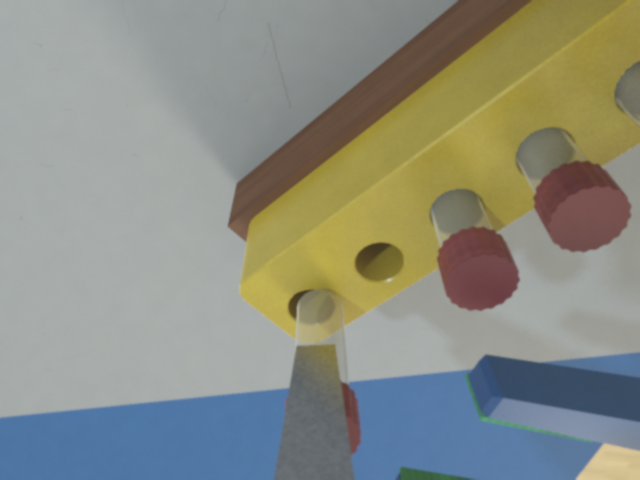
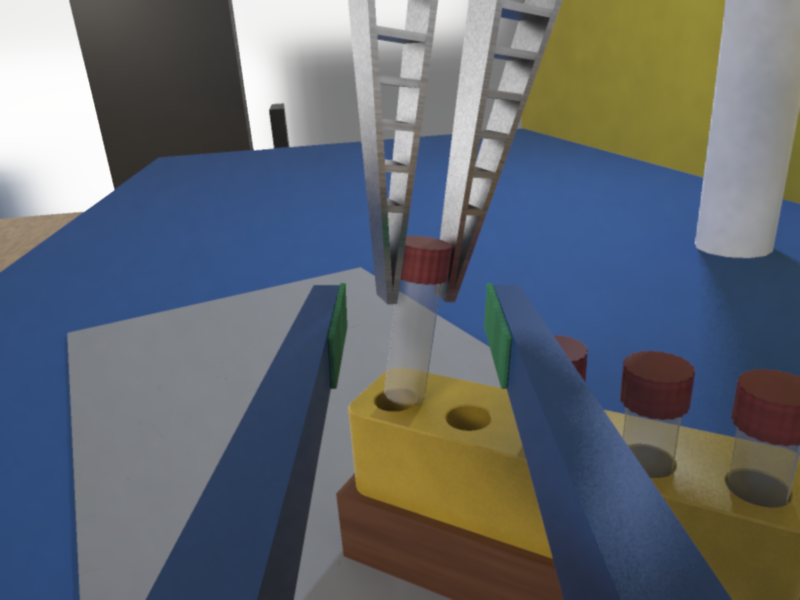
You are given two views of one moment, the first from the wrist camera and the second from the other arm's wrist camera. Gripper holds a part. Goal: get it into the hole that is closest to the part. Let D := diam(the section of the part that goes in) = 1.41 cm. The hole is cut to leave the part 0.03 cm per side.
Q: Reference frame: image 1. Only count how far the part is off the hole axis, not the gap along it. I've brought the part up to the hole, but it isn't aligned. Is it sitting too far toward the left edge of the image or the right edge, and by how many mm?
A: The right edge, 2.7 mm

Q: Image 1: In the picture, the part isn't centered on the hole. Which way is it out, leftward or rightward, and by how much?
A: Rightward, 2.7 mm

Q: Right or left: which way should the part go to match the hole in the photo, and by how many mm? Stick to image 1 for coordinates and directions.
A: Left, 2.7 mm

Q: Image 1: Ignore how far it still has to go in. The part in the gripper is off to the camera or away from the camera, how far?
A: To the camera, 2.5 mm.

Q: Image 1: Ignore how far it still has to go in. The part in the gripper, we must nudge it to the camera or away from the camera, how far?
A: Away from the camera, 2.5 mm.

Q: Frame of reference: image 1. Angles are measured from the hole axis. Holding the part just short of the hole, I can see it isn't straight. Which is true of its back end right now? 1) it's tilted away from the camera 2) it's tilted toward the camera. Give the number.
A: 2

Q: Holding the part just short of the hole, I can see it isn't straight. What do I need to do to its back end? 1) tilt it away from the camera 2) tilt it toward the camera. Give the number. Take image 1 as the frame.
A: 1

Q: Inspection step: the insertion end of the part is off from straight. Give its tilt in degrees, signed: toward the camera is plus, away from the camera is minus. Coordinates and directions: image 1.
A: -10°
